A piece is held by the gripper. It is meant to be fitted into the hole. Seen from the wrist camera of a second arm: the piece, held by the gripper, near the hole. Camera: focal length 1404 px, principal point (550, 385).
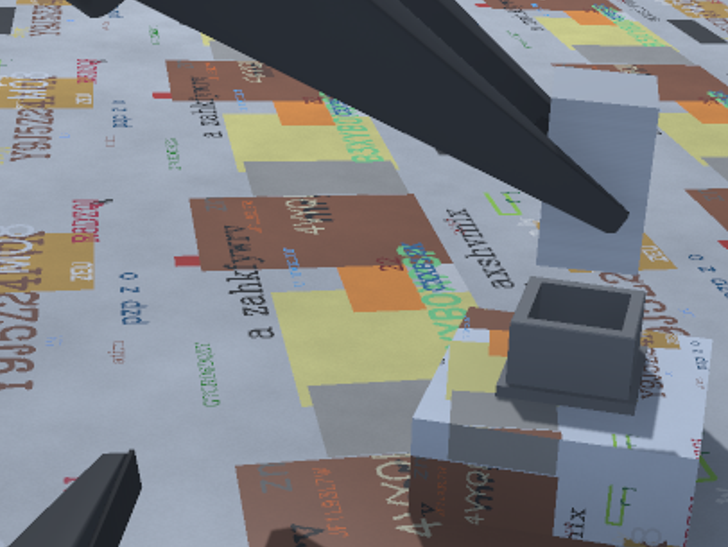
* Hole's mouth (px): (580, 305)
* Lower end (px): (587, 249)
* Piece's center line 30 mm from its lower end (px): (601, 124)
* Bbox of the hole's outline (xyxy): [526, 282, 631, 330]
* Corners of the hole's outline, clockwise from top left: (541, 282), (631, 294), (622, 330), (526, 317)
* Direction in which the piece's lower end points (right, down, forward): [-0.09, 0.87, 0.49]
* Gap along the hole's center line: 21.5 mm
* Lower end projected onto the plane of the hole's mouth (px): (579, 334)
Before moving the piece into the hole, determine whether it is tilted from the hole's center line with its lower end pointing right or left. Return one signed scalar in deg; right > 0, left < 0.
-1
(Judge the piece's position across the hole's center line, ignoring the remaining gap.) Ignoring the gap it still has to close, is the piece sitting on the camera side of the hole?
Yes
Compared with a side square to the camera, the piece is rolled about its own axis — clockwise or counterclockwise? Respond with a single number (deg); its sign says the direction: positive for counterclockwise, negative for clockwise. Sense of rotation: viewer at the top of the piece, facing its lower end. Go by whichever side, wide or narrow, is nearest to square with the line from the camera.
+2
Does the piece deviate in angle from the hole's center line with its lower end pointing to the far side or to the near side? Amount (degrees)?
Far side, 3°
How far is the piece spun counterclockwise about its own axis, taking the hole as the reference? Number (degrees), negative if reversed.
+7
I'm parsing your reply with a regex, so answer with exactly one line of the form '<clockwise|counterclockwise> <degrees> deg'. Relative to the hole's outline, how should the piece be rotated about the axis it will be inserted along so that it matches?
clockwise 7 deg
